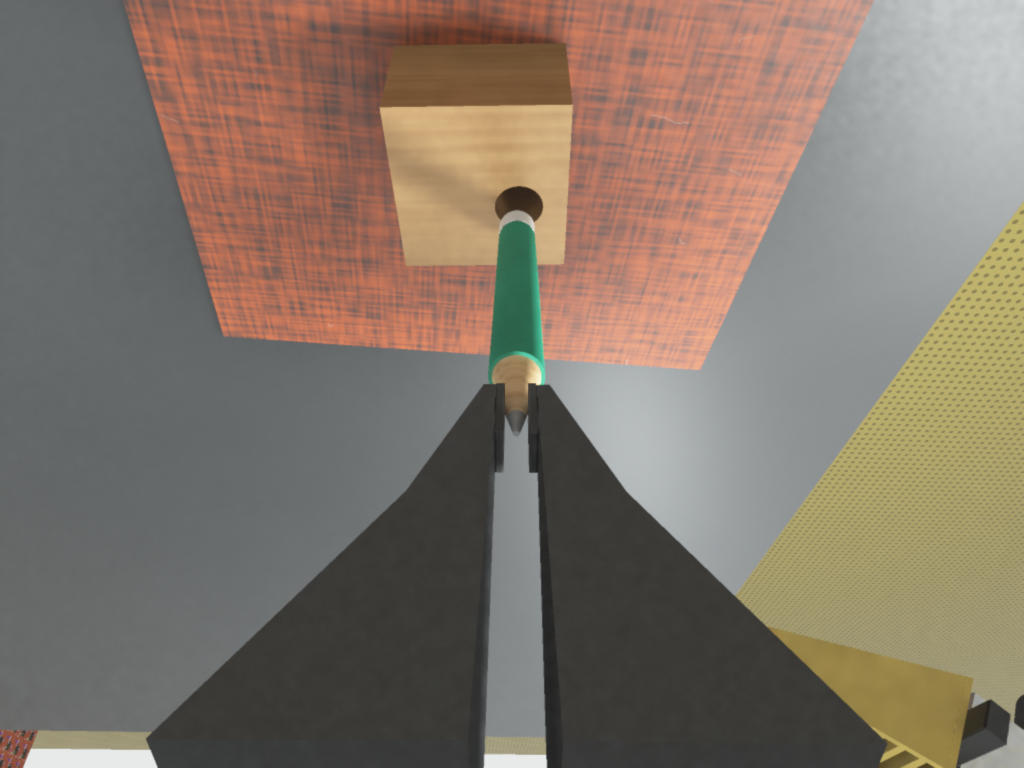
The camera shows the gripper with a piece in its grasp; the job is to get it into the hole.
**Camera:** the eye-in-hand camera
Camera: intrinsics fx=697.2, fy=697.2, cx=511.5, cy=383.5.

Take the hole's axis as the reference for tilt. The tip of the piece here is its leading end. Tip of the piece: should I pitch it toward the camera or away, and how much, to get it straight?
Toward, 21°

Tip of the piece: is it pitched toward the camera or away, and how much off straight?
Away, 21°

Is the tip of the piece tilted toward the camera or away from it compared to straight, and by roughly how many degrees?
Away from the camera, 21°

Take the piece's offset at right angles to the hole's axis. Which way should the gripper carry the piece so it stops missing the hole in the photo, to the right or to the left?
It should carry it to the right.

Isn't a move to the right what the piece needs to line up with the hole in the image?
Yes

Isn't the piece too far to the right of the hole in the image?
No

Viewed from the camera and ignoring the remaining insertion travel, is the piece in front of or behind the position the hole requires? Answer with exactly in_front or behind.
behind

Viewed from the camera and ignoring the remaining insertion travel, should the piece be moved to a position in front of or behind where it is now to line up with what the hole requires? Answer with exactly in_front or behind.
in_front

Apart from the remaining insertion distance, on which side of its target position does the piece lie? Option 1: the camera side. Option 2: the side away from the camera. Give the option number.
2
